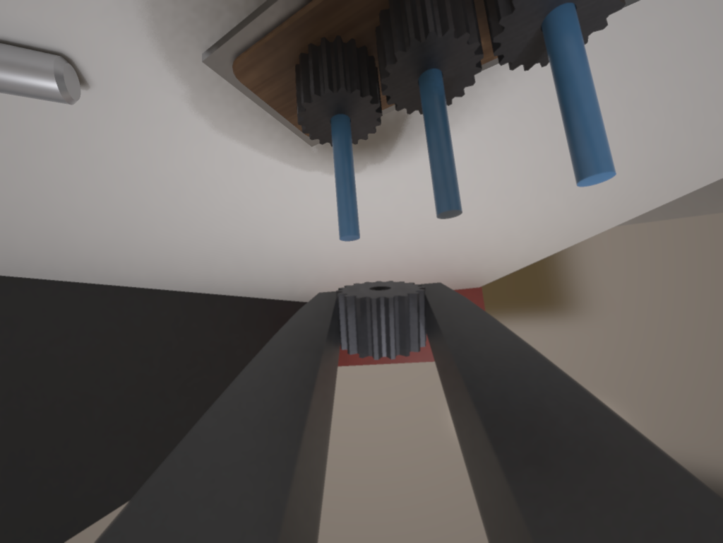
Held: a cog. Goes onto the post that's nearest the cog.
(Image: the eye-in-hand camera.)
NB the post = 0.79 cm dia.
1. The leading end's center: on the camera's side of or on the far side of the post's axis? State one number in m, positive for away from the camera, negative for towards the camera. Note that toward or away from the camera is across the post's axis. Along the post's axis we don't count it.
+0.006
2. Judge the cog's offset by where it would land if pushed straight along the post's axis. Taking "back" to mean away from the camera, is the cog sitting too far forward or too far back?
too far back
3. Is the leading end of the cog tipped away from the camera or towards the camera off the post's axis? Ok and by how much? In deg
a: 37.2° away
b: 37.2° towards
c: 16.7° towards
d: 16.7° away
c
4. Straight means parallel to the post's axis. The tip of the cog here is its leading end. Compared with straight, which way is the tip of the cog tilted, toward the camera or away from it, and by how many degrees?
Toward the camera, 16.7°
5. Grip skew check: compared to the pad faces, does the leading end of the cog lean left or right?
Right
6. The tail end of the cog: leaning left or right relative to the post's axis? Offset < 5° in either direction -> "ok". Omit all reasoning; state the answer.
ok
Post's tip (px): (349, 238)
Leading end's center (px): (380, 288)
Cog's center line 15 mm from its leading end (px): (381, 325)
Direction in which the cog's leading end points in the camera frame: [-0.05, -0.99, -0.13]
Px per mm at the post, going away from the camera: 0.8
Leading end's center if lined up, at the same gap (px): (353, 289)
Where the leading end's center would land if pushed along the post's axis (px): (375, 240)
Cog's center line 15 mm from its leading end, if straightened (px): (384, 327)
